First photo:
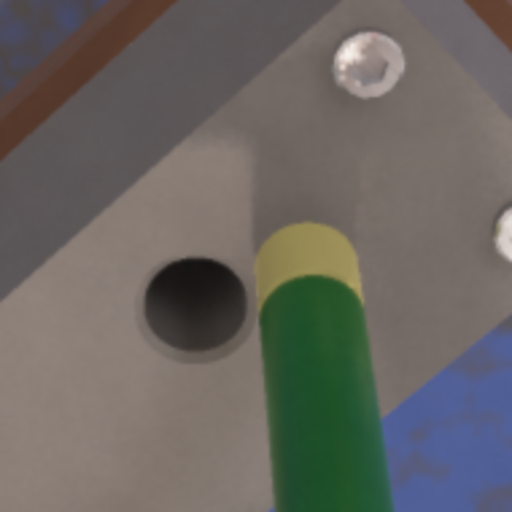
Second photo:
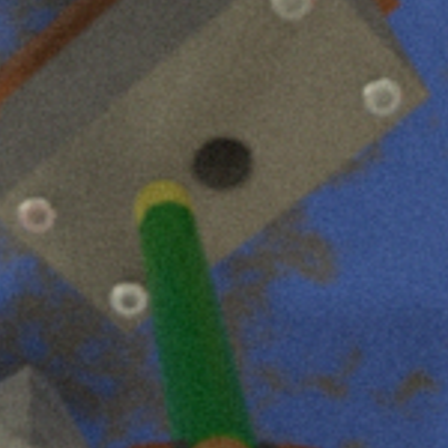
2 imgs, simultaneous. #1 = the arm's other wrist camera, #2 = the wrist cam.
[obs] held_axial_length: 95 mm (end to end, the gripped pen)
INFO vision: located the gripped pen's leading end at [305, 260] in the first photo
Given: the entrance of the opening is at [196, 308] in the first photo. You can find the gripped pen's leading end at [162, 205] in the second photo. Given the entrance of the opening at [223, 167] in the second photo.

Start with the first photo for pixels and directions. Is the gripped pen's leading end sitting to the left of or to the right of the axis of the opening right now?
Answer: Right

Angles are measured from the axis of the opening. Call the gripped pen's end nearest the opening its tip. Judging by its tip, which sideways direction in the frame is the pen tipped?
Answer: Right

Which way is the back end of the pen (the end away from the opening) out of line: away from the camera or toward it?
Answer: Away from the camera

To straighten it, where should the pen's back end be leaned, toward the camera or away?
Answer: It should be leaned toward the camera.

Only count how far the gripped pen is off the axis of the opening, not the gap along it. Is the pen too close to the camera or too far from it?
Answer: Too close

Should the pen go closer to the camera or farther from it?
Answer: Farther
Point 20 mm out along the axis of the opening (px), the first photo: [203, 411]
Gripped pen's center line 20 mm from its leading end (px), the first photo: [320, 391]
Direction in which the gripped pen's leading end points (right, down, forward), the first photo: [0.00, -0.53, 0.85]
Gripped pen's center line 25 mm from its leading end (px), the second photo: [176, 270]
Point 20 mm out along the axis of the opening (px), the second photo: [238, 231]
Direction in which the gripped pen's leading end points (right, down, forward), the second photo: [-0.02, -0.28, 0.96]
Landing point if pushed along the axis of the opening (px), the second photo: [162, 198]
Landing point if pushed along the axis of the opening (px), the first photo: [303, 251]

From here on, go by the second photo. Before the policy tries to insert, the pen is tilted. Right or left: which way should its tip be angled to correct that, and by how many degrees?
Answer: Right, 2 degrees

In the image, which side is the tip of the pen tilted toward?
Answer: Left
